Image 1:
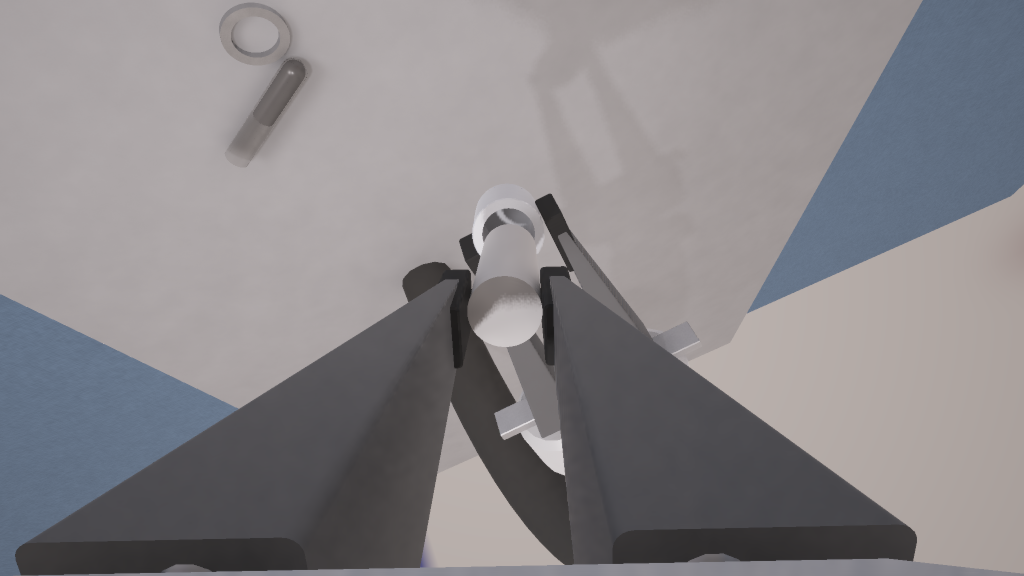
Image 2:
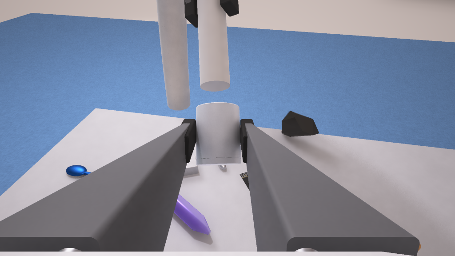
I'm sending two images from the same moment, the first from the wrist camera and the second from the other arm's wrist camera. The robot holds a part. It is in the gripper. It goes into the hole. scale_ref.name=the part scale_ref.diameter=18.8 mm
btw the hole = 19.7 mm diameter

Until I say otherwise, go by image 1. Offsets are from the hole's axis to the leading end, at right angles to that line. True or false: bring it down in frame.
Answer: False
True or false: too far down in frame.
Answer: True
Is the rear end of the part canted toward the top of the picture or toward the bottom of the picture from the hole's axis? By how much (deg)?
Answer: Up, 1.2°
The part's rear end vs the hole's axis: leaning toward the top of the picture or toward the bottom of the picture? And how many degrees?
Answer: Up, 1.2°
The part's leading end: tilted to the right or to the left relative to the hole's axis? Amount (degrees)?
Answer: Right, 2.3°
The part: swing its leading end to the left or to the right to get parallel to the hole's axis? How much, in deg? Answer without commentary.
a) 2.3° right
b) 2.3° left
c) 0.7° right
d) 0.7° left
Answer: b
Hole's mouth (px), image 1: (508, 234)
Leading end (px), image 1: (509, 250)
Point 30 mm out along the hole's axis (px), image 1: (510, 256)
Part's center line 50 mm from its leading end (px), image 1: (506, 294)
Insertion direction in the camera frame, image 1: [-0.02, -0.32, 0.95]
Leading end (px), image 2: (215, 86)
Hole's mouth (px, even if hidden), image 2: (217, 107)
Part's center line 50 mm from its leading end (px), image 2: (211, 14)
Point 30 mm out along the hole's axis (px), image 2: (216, 62)
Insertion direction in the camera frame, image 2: [0.03, 0.99, -0.17]
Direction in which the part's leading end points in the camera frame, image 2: [0.05, 0.98, -0.20]
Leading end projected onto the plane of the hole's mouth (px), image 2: (215, 106)
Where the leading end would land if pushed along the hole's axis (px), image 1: (508, 241)
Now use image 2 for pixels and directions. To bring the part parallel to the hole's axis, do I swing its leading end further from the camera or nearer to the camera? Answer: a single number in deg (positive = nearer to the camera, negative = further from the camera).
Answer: -2.1
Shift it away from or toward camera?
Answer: Away
